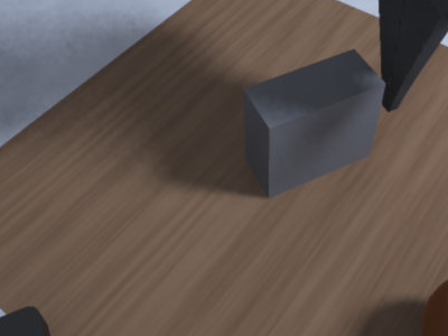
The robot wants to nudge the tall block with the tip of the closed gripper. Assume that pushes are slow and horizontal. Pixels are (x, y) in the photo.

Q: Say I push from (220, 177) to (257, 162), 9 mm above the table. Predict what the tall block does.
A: It slides along with almost no turn.
